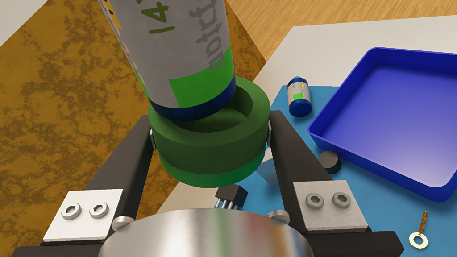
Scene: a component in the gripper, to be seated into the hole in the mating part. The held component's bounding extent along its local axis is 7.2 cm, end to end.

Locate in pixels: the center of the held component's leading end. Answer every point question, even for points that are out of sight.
x=194, y=92

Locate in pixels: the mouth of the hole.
x=209, y=103

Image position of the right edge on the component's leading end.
x=231, y=84

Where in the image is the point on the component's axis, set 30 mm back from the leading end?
x=171, y=22

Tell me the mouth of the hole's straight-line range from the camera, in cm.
10.8 cm

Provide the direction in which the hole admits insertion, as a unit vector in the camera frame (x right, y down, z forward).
[0.02, 0.75, 0.66]

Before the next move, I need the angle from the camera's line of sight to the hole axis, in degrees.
54.4°

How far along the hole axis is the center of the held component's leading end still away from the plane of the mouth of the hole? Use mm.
4 mm

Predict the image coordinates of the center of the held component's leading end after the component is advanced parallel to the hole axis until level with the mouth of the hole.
x=195, y=101

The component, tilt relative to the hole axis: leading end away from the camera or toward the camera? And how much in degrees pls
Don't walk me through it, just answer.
away, 8.6°

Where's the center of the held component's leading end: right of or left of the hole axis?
left

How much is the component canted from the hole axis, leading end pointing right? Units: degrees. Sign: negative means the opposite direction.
7.8

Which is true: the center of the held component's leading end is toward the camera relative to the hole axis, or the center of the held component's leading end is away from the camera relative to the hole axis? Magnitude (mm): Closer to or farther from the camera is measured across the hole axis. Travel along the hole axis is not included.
away, 2 mm

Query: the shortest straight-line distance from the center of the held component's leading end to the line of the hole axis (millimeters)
6 mm
